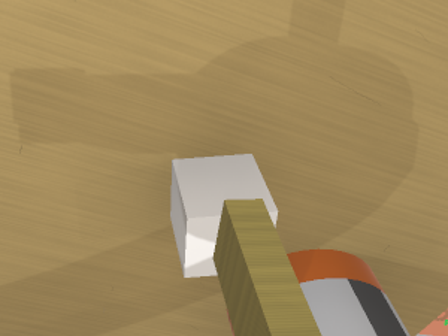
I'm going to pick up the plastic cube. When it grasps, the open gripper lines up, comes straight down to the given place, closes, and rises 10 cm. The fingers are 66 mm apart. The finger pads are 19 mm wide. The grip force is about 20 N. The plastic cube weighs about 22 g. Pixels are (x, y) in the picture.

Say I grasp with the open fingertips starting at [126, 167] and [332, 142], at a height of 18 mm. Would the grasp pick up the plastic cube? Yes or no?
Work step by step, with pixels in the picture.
Way in: clear.
Between the pads: nothing. They close 5 mm to the side of it.
Answer: No
